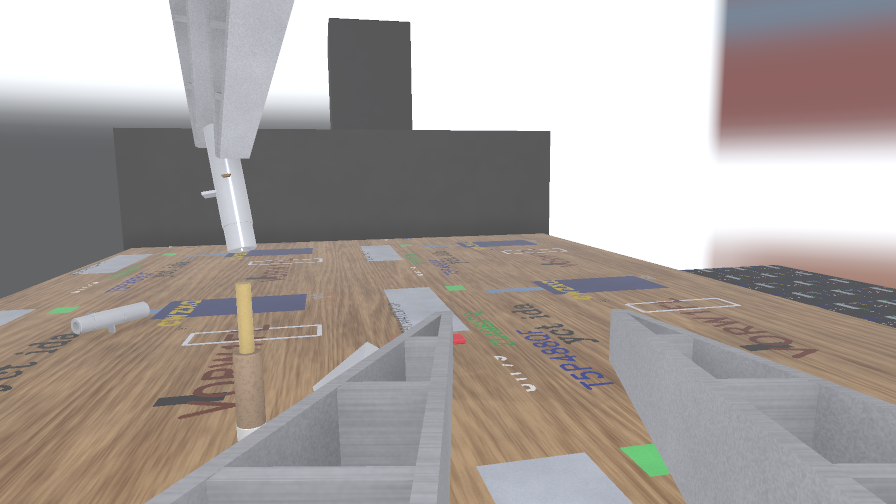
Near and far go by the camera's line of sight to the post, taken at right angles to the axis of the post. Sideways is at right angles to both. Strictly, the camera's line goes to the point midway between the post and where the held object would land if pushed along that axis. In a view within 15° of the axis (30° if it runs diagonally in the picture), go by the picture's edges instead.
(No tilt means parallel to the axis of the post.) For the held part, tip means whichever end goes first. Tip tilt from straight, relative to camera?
17° toward the camera.
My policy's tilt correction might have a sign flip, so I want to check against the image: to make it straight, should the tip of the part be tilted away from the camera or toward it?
The tip should be tilted away from the camera.
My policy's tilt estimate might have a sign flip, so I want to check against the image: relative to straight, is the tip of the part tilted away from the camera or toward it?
The tip is tilted toward the camera.
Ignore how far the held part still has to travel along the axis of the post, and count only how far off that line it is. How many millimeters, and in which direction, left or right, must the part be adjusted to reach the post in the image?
0.7 mm, left
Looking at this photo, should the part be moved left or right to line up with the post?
It should be moved left.
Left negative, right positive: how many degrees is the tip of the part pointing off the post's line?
7°
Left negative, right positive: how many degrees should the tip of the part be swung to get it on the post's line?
-7°
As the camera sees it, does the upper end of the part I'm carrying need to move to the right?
Yes
